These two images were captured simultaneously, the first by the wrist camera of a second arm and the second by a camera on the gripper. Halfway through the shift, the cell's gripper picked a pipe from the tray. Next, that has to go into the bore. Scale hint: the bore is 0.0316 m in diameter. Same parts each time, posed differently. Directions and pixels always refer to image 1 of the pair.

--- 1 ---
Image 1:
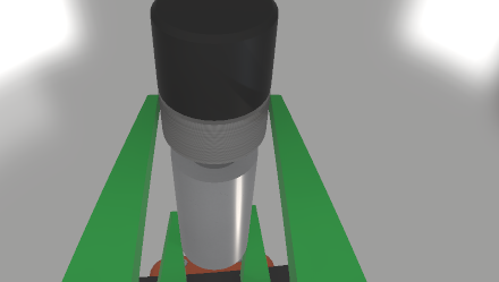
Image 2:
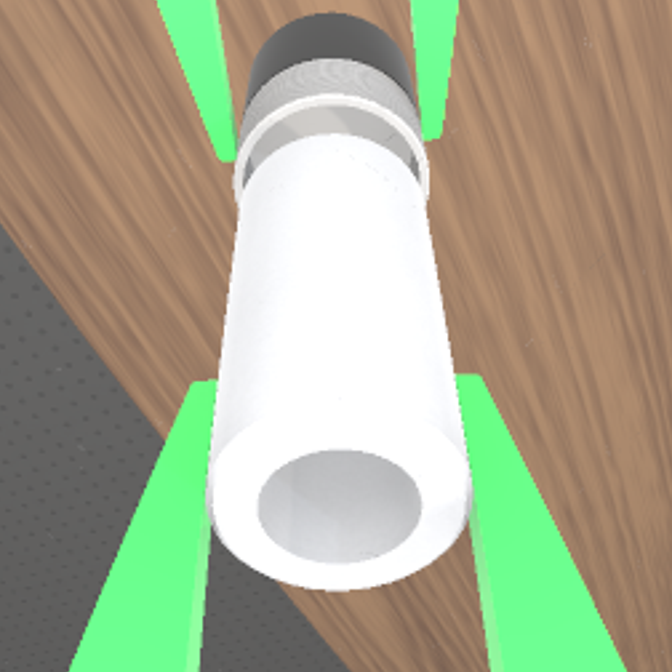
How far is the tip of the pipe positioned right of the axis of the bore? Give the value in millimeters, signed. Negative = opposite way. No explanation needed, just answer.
0.0

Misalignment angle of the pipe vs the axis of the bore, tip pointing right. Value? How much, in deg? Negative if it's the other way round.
0.0

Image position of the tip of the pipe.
(214, 147)

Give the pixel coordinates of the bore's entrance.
(214, 125)

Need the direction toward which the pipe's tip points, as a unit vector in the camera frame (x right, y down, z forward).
[0.00, -0.74, -0.67]

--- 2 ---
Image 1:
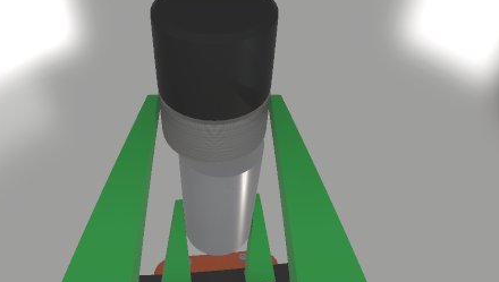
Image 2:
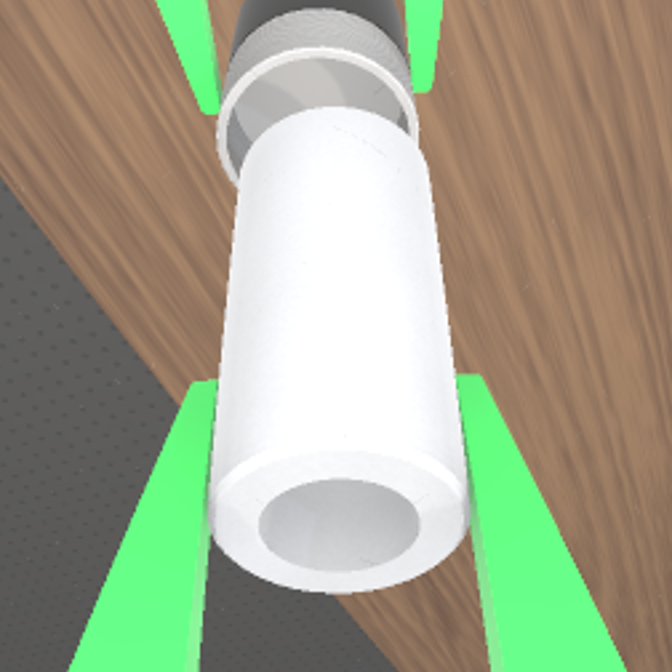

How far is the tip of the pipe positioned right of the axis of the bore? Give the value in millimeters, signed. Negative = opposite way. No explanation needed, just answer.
2.4

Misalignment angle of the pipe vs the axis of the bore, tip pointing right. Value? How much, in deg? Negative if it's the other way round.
0.7

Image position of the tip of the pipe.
(221, 141)

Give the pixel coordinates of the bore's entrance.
(214, 125)

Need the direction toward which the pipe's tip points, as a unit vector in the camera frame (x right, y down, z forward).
[0.01, -0.69, -0.73]

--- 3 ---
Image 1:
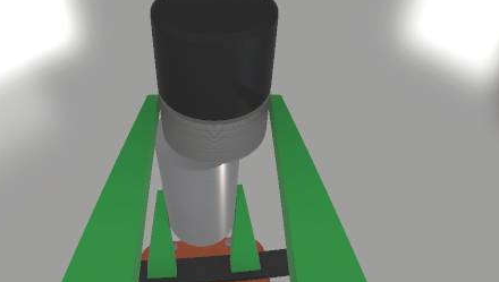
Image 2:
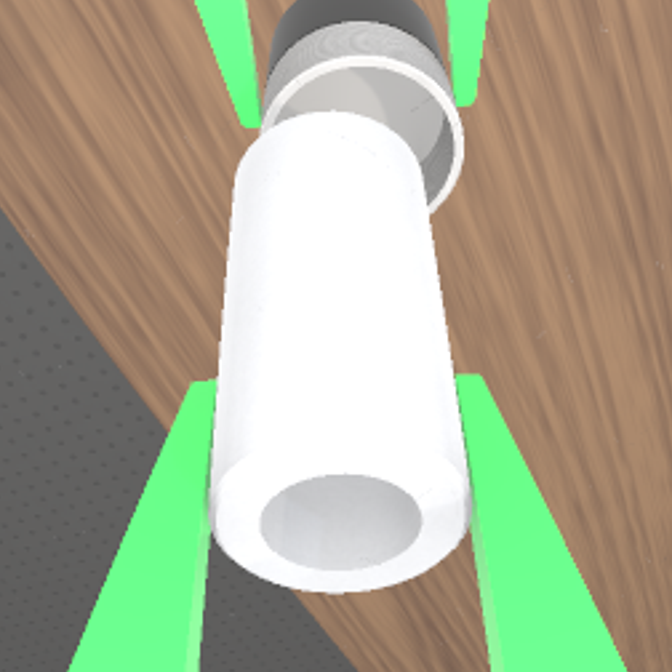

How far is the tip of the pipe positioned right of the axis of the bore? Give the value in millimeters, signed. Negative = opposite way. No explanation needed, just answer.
-5.9

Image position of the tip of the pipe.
(197, 133)

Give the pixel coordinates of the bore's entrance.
(214, 125)

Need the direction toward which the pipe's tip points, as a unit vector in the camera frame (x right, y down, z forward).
[0.00, -0.66, -0.75]

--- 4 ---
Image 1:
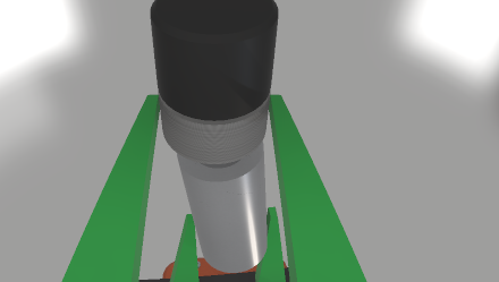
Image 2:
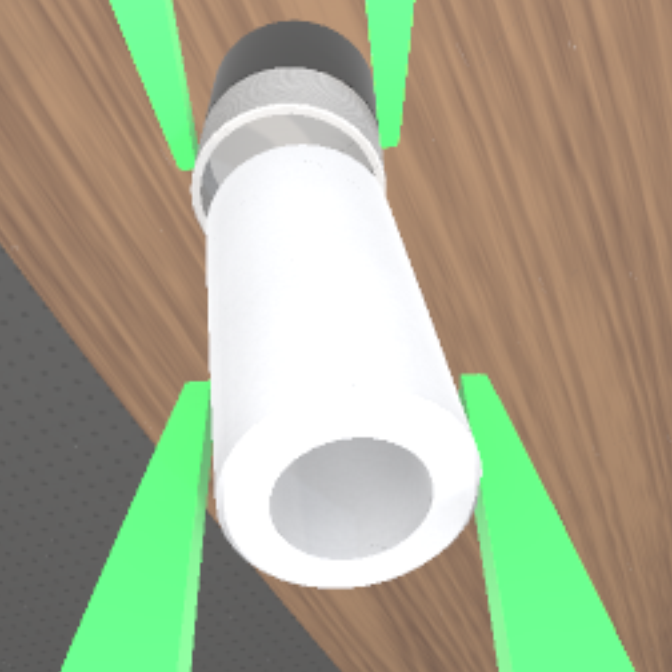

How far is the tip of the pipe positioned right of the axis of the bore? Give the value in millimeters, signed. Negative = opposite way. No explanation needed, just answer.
2.0

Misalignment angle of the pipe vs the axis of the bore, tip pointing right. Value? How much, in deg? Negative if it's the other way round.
-6.3

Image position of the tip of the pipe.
(220, 148)

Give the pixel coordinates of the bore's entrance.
(214, 125)

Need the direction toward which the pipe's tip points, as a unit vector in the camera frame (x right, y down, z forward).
[-0.11, -0.76, -0.64]
